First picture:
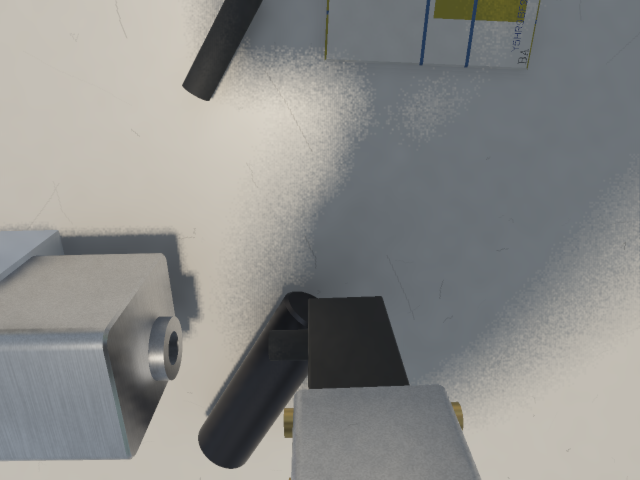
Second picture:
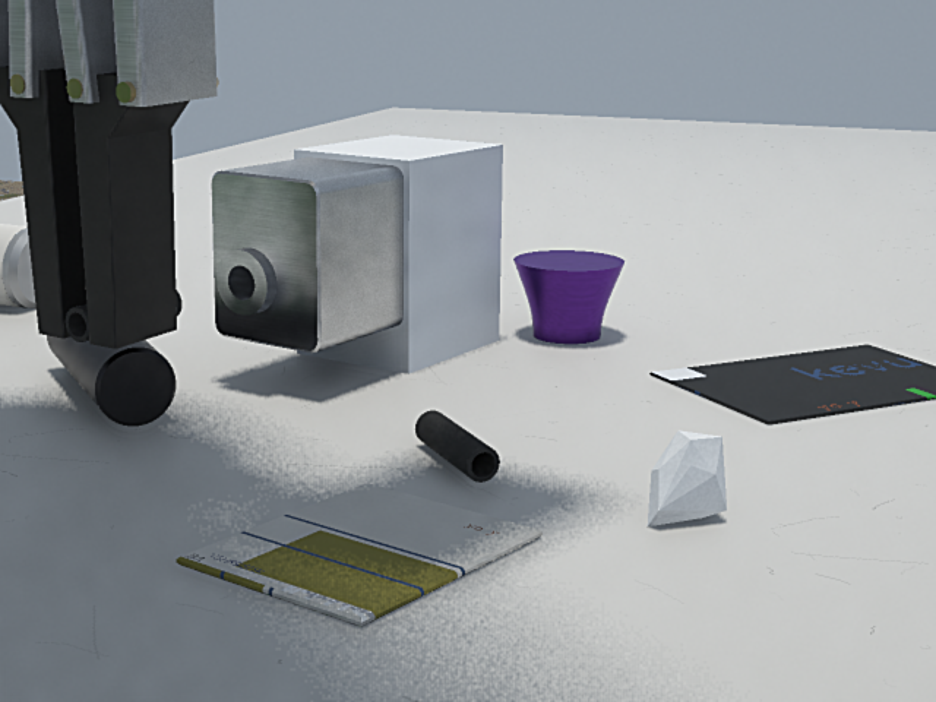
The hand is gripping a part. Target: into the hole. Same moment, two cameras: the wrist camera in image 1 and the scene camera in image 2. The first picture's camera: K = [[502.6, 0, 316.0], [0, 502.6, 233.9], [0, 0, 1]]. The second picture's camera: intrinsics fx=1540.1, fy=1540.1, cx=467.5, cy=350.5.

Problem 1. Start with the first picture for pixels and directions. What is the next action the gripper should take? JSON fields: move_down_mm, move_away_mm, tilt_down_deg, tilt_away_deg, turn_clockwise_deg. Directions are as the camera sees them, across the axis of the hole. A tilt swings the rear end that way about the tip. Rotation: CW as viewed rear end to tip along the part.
{"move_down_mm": 0.2, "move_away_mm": -0.3, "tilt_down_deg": 0, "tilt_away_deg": 0, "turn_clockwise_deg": 0}
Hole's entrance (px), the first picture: (173, 347)
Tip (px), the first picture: (270, 345)
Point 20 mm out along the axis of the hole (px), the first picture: (244, 346)
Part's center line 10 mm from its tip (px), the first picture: (305, 344)
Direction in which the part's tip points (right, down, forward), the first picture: [-1.00, 0.02, 0.02]
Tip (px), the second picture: (169, 301)
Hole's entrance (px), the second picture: (241, 282)
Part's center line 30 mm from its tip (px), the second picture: (80, 324)
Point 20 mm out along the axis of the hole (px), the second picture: (189, 295)
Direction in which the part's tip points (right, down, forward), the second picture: [0.54, -0.20, 0.82]
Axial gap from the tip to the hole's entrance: 27 mm
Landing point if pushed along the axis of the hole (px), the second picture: (241, 284)
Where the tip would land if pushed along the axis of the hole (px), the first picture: (173, 347)
